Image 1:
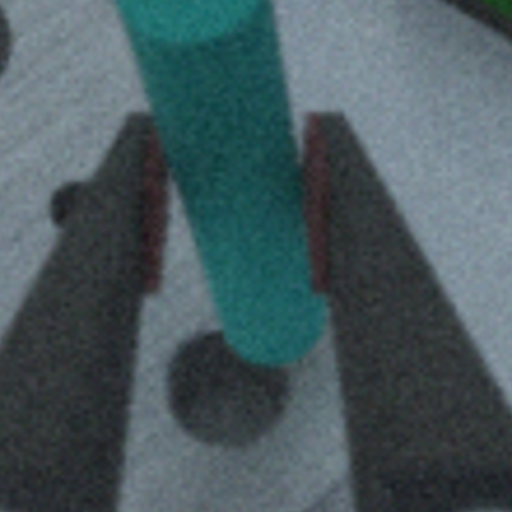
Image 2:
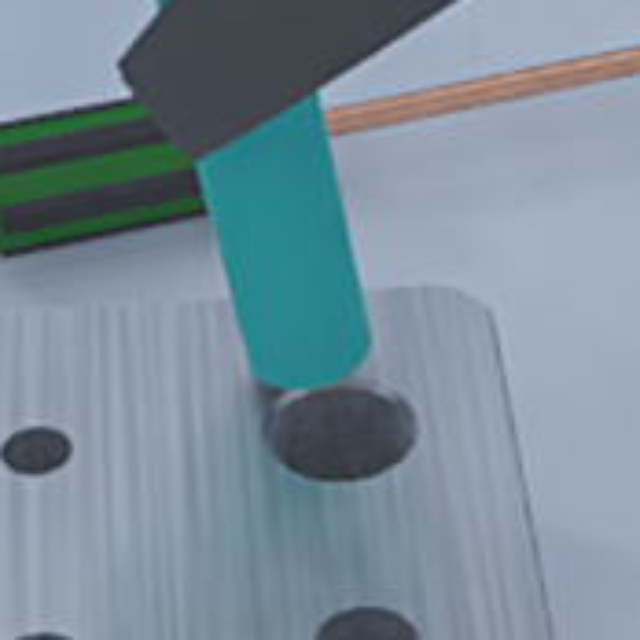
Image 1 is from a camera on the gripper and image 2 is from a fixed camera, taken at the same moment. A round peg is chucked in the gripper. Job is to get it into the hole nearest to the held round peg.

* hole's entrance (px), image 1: (229, 384)
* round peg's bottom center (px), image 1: (273, 314)
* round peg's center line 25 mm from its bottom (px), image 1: (251, 224)
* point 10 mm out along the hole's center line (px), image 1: (227, 363)
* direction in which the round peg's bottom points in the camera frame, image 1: [0.12, 0.53, 0.84]
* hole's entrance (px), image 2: (340, 428)
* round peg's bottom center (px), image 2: (309, 347)
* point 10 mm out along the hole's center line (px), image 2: (337, 353)
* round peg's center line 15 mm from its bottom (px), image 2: (282, 233)
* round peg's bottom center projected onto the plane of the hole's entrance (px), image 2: (310, 371)
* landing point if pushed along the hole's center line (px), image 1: (273, 322)

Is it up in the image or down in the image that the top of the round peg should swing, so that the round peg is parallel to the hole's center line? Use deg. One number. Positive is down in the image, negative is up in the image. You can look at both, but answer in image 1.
6

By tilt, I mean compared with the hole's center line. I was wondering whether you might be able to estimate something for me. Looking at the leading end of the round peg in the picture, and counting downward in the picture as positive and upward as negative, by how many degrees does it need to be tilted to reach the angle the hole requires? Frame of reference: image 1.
-6°

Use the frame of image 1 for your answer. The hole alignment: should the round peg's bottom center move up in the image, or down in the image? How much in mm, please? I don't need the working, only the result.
7.6 mm down

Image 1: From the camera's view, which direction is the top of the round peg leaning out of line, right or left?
Left
